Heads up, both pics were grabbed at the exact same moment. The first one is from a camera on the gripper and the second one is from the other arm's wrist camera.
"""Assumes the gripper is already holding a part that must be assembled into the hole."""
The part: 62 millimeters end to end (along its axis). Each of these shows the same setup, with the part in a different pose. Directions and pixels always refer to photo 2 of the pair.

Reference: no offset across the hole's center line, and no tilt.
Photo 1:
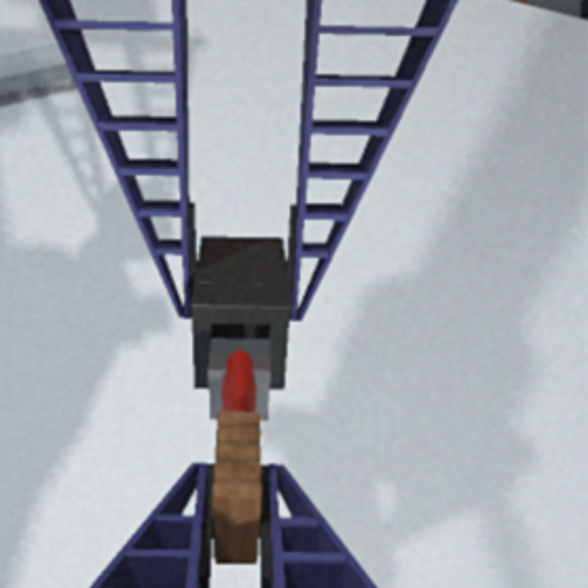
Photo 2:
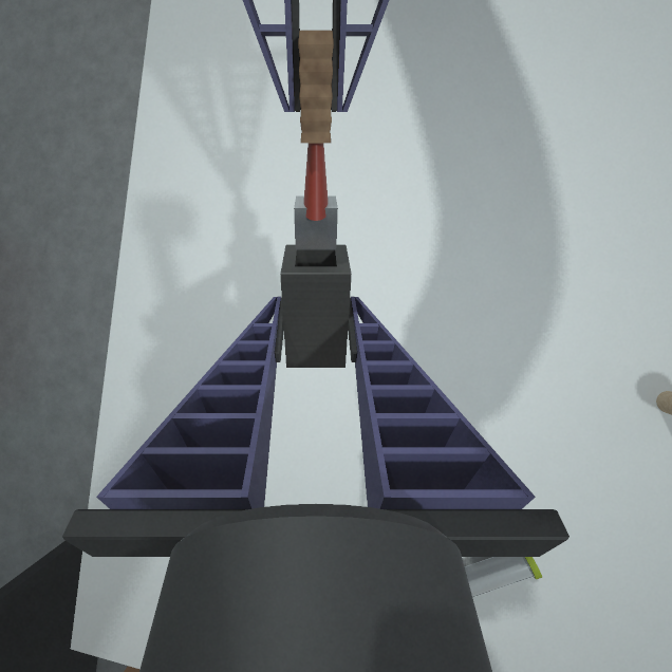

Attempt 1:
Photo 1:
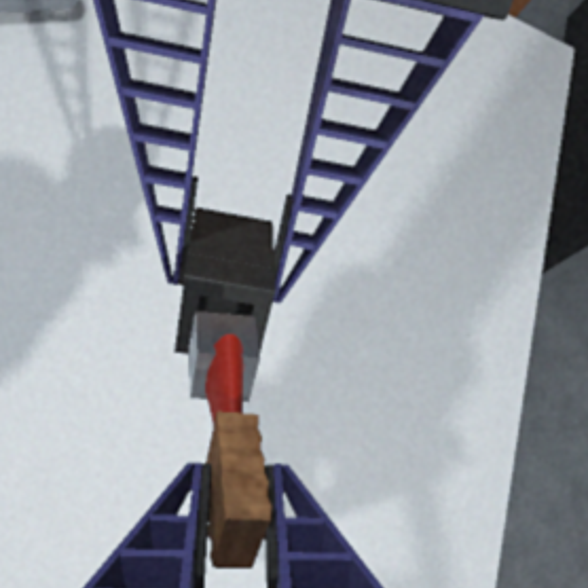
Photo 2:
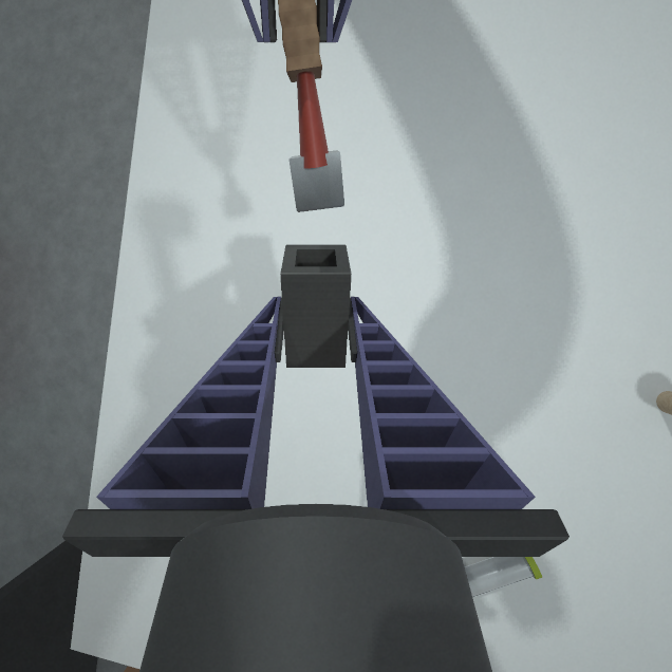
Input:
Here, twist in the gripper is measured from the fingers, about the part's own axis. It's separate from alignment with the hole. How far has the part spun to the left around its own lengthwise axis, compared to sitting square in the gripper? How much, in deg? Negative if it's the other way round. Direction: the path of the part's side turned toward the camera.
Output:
9
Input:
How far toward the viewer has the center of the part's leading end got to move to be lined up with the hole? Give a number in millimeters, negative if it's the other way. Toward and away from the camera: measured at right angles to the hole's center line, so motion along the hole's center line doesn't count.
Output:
-11
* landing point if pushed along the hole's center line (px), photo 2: (319, 270)
